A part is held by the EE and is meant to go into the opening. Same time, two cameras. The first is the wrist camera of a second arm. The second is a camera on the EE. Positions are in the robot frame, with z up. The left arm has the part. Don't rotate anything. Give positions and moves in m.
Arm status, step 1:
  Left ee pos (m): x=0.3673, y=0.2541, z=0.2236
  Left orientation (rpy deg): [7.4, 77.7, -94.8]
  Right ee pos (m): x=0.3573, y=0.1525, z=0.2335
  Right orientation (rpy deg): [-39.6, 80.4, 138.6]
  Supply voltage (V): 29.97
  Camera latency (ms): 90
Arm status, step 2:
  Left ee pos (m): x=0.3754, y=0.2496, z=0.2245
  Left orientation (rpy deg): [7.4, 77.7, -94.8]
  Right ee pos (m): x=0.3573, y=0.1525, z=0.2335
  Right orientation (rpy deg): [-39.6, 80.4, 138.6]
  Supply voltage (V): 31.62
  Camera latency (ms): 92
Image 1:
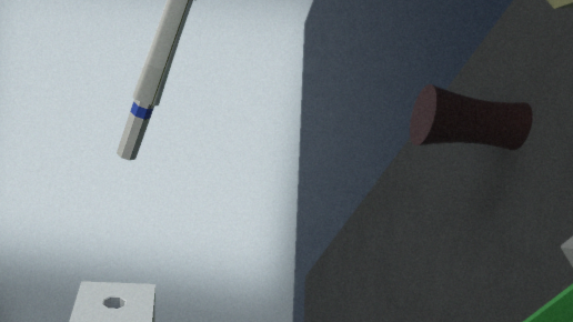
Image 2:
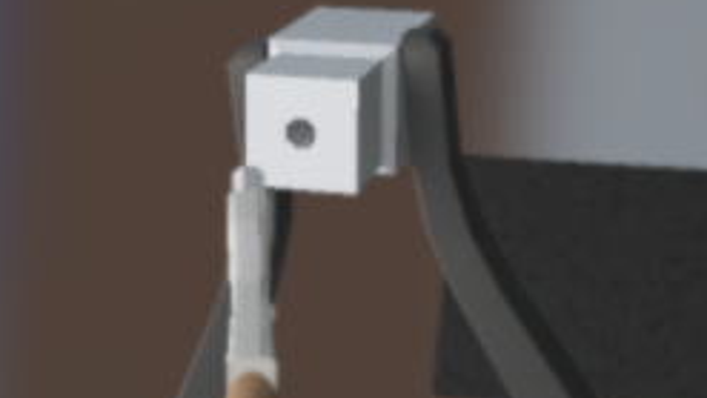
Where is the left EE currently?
x=0.3754, y=0.2496, z=0.2245
